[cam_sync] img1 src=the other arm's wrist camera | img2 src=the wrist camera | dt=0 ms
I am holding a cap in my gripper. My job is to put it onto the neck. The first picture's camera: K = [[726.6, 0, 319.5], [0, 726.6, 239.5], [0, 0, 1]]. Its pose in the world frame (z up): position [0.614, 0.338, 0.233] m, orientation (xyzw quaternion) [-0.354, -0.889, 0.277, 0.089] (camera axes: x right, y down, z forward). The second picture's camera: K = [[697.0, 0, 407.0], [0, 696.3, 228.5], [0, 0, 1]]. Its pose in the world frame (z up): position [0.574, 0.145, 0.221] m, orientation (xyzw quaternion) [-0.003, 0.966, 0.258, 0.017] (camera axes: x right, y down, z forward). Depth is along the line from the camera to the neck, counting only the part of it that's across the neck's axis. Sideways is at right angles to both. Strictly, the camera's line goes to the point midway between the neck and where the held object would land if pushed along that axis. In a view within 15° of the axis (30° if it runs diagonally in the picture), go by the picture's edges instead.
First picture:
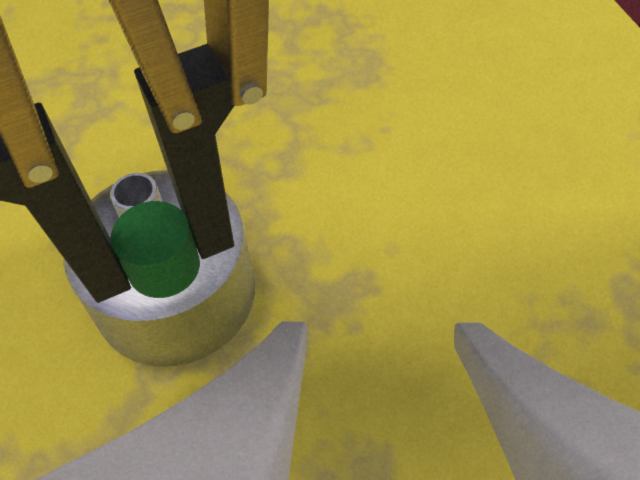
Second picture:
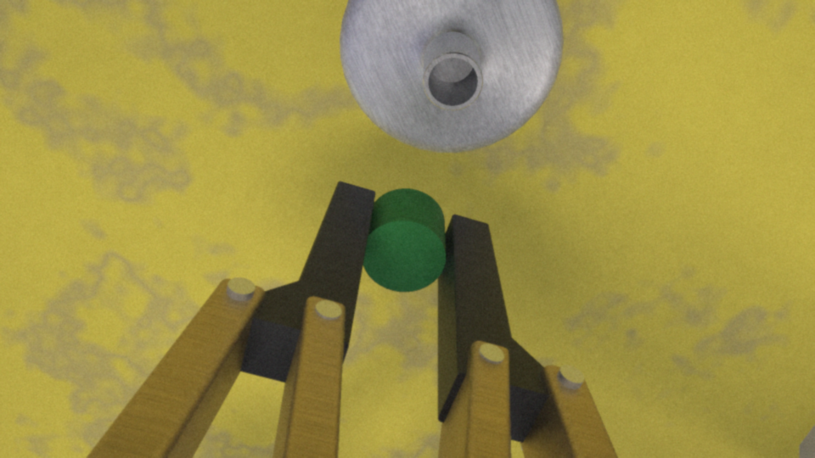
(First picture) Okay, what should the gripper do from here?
Shift the cap 35.4 mm away from the camera. Then slide it straight on.
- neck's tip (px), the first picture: (133, 190)
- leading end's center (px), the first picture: (164, 267)
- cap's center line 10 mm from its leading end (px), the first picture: (155, 246)
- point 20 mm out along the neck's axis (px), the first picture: (115, 146)
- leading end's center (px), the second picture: (406, 222)
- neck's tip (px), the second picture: (452, 82)
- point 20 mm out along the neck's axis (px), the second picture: (455, 112)
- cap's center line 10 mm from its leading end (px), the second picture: (404, 243)
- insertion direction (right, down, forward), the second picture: [0.03, -0.50, 0.87]
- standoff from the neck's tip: 7.7 mm
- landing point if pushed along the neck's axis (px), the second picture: (407, 207)
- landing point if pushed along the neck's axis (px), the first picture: (170, 281)
